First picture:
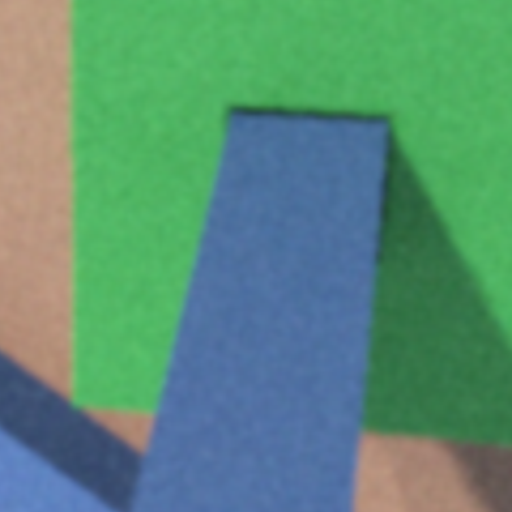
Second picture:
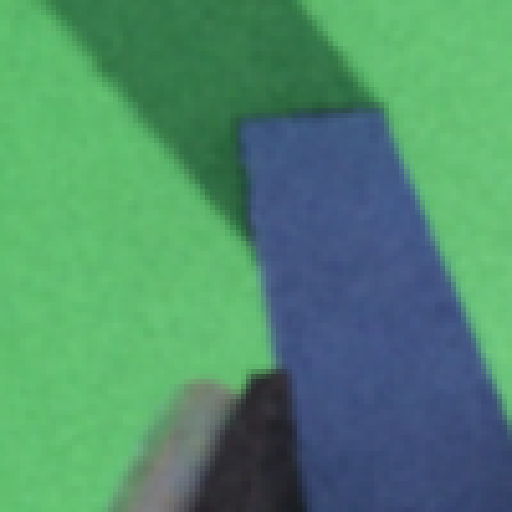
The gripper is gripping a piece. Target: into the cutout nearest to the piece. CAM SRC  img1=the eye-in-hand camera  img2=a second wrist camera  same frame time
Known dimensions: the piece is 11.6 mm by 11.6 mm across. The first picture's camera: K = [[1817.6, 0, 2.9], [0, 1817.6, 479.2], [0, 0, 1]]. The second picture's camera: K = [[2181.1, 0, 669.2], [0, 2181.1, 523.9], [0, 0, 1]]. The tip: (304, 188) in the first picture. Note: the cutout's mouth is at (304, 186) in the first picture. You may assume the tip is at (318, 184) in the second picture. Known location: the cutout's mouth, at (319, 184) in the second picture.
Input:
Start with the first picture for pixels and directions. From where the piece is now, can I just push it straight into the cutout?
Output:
Yes. It's lined up and straight, so guide it straight in.
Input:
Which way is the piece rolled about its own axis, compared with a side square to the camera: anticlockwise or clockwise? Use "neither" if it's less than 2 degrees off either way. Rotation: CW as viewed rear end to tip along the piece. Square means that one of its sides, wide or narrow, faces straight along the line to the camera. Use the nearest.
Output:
anticlockwise
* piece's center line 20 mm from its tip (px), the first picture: (282, 318)
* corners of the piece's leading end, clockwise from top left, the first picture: (231, 113), (387, 122), (373, 260), (225, 249)
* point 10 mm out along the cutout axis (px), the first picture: (293, 247)
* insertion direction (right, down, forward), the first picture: [0.20, -0.57, 0.79]
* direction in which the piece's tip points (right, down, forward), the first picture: [0.20, -0.57, 0.79]
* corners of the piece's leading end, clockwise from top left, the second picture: (239, 121), (382, 108), (395, 244), (255, 258)
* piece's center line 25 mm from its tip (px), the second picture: (345, 280)
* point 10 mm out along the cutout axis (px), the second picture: (328, 220)
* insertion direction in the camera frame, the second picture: [-0.22, -0.42, 0.88]
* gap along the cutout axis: 0.2 mm
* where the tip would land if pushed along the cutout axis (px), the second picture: (318, 183)
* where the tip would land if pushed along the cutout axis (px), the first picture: (304, 187)
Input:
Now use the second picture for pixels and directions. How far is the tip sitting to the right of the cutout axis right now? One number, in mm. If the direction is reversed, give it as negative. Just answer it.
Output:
0.0
